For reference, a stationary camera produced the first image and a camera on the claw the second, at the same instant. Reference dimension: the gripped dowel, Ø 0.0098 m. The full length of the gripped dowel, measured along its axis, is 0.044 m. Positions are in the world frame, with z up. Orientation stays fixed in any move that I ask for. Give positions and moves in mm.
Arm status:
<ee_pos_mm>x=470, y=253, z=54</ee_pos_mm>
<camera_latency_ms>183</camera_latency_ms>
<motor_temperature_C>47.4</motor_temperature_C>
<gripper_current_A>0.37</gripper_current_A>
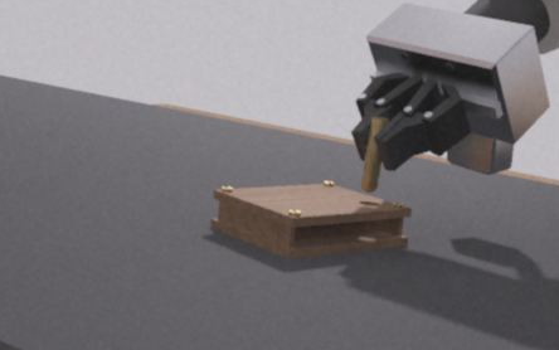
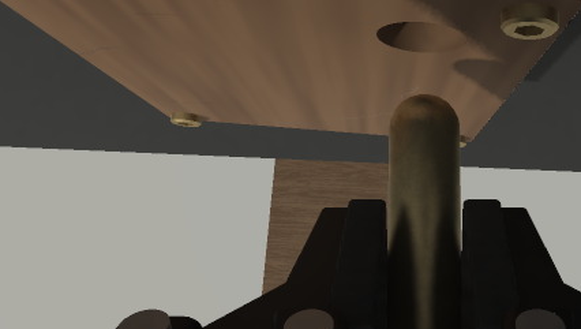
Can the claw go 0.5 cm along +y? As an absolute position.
x=470, y=258, z=54
